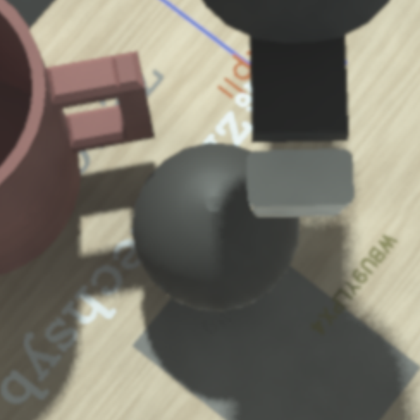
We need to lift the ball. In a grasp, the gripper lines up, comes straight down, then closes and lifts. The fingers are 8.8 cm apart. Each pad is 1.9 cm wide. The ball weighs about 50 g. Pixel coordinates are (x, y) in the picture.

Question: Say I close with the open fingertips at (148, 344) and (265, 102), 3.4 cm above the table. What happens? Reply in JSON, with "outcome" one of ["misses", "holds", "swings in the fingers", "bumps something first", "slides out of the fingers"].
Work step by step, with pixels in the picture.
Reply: Way in: clear.
The fingers overlap it by 2.1 cm from their tips.
Width at the pads: 5.2 cm
Once gripped, the pads press on it about 10° from head-on.
Weight: about 50 g
Center of mass: (216, 227), 0.2 cm horizontally from the middle of where it's gripped
The pads can hold that.
Answer: {"outcome": "holds"}
